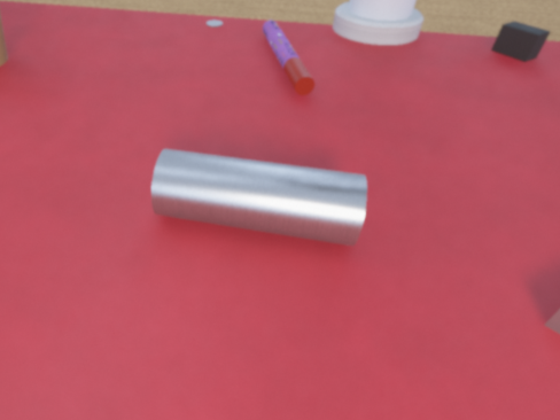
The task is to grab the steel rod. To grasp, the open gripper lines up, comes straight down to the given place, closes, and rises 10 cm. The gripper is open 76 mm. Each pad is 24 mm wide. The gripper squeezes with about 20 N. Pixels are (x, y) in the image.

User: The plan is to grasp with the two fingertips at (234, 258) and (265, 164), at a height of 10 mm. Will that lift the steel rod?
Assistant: Yes.
